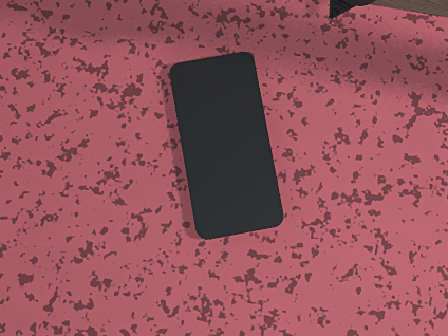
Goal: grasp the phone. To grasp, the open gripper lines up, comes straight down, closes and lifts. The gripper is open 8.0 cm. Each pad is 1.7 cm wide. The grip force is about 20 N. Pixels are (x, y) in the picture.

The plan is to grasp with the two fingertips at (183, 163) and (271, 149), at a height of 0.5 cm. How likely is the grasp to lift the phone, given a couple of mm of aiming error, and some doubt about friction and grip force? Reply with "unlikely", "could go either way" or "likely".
could go either way
